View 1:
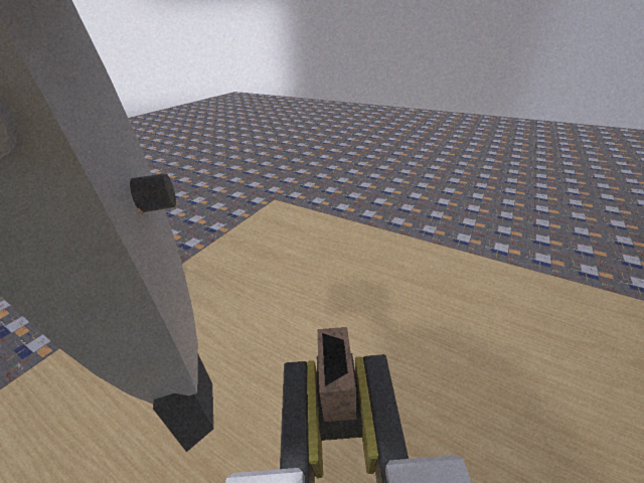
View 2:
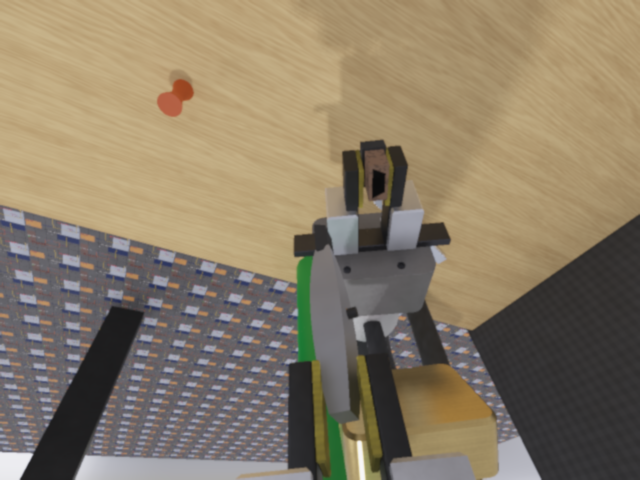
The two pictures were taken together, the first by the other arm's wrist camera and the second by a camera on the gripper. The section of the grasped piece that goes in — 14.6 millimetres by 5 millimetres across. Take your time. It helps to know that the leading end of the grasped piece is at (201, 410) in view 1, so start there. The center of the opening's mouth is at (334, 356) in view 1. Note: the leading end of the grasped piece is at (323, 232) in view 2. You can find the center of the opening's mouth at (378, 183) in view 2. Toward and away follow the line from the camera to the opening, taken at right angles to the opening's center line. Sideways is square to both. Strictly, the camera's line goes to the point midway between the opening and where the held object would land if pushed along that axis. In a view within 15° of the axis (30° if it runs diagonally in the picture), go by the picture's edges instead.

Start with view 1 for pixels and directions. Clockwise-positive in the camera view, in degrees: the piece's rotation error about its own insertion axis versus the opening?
-15°
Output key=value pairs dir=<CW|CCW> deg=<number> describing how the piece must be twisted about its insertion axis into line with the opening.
dir=CW deg=15
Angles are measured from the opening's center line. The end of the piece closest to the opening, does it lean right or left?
It leans left.
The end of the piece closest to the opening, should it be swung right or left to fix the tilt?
It should be swung right.
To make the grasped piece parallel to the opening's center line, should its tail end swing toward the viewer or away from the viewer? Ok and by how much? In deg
2° away
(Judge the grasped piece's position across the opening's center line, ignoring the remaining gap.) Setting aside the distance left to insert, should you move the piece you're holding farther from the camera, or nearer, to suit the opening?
Farther
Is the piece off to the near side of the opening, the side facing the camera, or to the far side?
near
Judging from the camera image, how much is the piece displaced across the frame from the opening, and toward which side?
32.8 mm toward the left
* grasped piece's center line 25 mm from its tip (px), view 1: (158, 335)
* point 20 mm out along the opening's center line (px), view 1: (330, 307)
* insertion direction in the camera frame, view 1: [0.08, 0.81, 0.58]
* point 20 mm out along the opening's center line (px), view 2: (386, 207)
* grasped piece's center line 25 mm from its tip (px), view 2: (328, 270)
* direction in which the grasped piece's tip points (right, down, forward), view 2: [-0.07, -0.67, 0.74]
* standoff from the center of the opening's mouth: 12.0 mm
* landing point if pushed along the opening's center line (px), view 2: (323, 218)
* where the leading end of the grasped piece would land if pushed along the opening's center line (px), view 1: (217, 435)
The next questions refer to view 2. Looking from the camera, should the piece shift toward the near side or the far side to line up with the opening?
Near side
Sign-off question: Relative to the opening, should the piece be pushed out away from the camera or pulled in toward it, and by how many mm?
In toward the camera, 14.6 mm
